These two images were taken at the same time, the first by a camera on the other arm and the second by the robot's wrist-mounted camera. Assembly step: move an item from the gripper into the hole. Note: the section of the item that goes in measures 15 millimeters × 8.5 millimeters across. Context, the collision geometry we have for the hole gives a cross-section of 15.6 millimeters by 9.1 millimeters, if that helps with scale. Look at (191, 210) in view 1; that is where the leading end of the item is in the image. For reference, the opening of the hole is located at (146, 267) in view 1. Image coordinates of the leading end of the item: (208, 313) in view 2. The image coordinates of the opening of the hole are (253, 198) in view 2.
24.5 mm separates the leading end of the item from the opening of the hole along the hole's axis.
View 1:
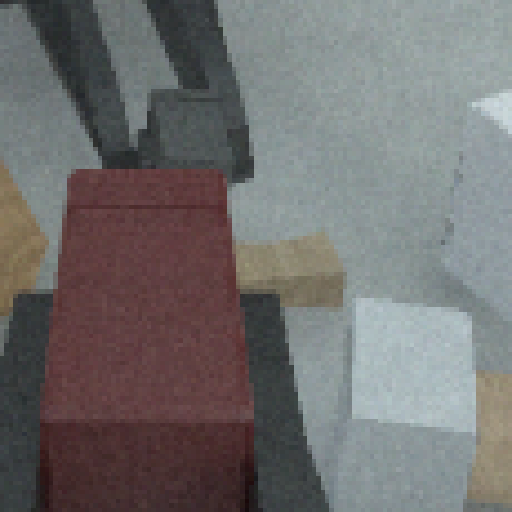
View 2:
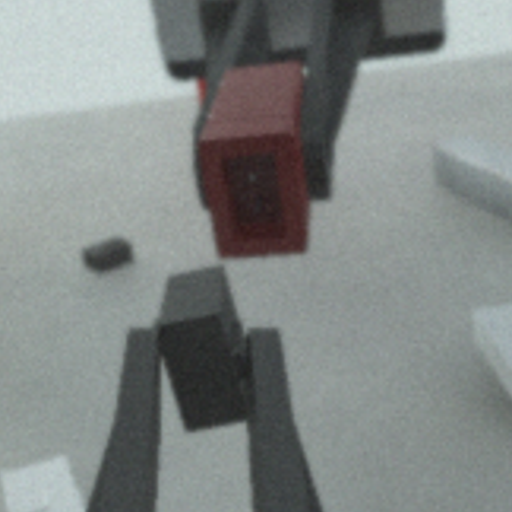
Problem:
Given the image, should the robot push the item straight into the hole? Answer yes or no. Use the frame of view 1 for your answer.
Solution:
No. Tilt the item's tail end 5° to the right and 4° further from the camera, pivoting on its leading end. Roll it 6° clockwise, as seen from its tail end. Shift the item 5.3 mm to the left and 7.0 mm nearer to the camera. Then push it straight in.

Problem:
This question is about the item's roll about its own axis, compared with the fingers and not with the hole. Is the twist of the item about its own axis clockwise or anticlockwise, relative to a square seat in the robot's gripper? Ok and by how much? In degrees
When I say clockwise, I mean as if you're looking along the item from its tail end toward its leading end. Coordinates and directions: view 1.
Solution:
Anticlockwise, 15°

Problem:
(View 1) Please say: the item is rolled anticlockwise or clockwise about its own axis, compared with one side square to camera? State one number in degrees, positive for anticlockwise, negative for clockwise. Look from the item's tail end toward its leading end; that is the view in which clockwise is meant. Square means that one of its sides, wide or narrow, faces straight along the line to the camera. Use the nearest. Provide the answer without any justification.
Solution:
18
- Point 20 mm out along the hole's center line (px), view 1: (146, 178)
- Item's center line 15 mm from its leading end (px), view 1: (178, 150)
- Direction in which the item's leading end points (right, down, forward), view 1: [0.09, 0.40, -0.91]
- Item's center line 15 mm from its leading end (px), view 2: (202, 368)
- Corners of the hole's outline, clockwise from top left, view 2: (220, 158), (274, 152), (286, 237), (234, 241)
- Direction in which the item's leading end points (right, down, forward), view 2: [0.07, -0.30, 0.95]
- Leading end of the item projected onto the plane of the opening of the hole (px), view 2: (227, 236)
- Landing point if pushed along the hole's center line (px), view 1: (199, 323)

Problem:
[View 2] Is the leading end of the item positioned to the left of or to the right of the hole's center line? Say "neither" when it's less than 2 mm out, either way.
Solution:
Left
